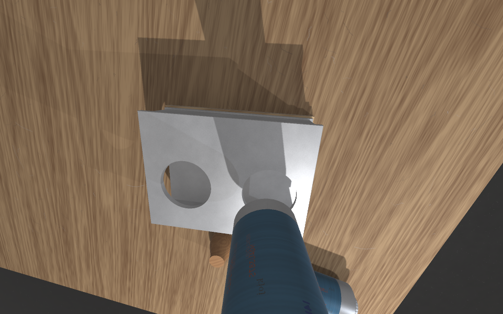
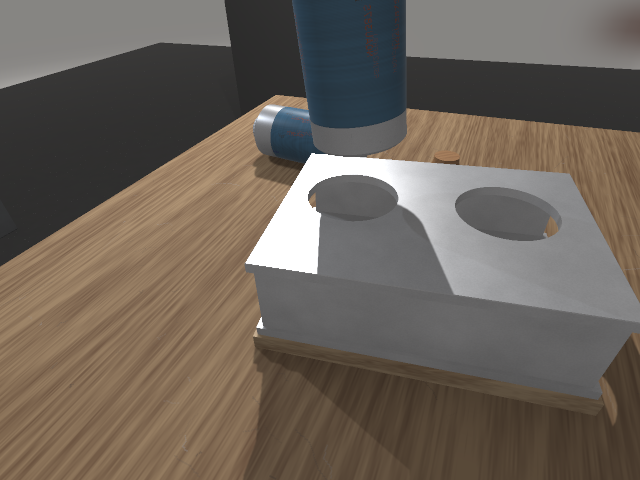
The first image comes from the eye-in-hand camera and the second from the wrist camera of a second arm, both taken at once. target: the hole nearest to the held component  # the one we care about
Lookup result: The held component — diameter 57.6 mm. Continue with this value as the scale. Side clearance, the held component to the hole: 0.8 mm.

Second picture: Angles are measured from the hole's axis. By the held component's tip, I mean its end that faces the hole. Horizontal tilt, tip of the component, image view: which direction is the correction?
Left

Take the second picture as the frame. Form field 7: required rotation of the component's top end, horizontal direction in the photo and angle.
Right, 6°

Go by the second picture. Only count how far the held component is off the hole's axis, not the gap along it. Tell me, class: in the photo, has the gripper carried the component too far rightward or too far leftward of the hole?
It has carried it too far rightward.

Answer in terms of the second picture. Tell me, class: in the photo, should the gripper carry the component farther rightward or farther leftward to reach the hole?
It should carry it farther leftward.

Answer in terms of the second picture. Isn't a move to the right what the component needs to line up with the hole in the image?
No

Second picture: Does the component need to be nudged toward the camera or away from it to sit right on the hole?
Toward it

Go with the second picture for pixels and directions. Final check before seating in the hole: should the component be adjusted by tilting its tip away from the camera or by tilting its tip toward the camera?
It should be adjusted by tilting its tip 2° away from the camera.

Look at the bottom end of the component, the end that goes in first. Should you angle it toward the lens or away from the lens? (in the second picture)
away
